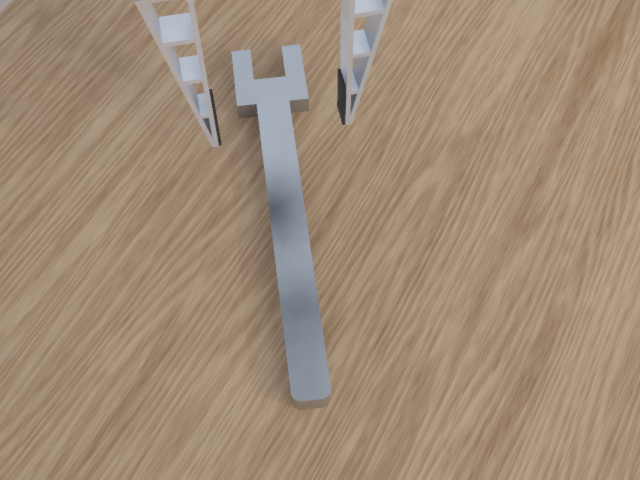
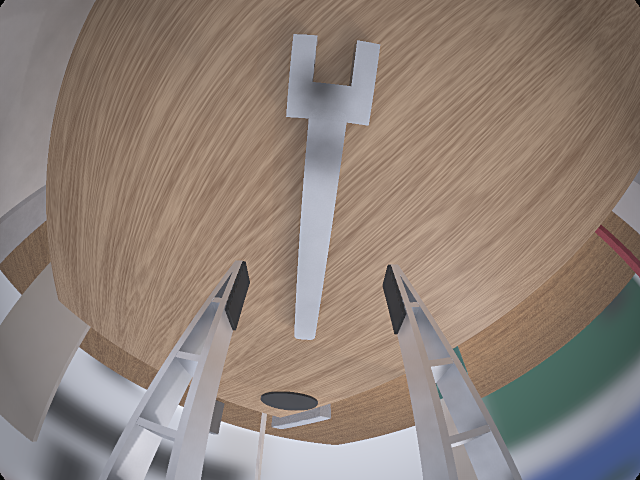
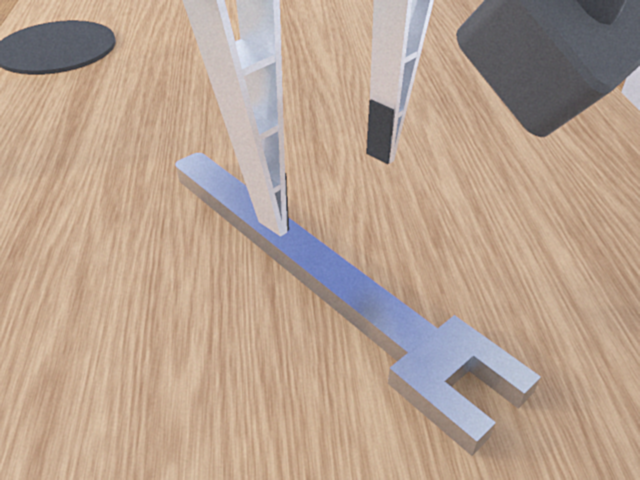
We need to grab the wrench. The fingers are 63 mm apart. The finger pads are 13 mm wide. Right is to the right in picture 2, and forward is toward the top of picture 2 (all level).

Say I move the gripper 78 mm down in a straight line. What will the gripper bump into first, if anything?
The table
